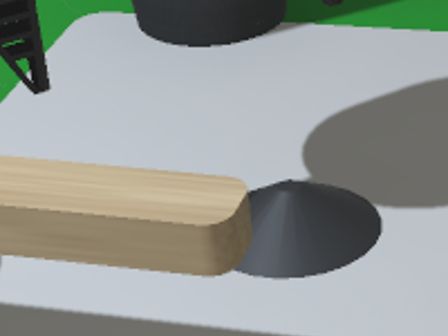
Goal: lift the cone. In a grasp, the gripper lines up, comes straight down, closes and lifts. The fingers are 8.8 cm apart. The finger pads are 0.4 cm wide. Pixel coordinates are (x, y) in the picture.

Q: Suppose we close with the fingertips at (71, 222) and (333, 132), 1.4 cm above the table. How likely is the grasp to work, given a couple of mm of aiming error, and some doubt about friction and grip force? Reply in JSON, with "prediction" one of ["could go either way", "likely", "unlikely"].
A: {"prediction": "unlikely"}
